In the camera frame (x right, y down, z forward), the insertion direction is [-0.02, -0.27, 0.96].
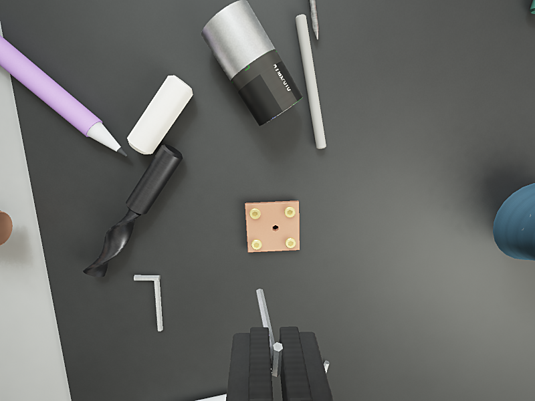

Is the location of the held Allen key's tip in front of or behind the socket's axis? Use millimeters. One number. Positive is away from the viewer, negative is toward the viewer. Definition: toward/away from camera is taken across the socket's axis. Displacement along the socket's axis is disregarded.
15.0
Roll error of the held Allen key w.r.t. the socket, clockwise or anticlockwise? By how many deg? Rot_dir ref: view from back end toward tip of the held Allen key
Hard to tell from this view: somewhere between 30° clockwise and 11° anticlockwise. A closer look or another angle would help.
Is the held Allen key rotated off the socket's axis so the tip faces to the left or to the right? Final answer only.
Left
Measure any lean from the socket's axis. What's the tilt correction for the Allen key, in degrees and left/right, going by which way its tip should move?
8° right
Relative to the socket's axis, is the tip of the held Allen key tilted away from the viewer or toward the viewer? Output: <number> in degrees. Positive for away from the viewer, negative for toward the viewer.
-15
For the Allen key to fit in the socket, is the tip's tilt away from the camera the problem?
No
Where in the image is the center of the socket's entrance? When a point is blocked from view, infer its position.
[275, 228]
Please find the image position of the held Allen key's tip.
[259, 290]
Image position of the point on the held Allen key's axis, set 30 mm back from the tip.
[271, 349]
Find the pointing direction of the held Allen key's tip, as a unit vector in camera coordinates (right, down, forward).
[-0.17, -0.50, 0.85]
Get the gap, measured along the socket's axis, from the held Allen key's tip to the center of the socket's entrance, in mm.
40.8 mm
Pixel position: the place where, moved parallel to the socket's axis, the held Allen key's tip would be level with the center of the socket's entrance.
[259, 252]
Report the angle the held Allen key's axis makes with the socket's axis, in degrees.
17°
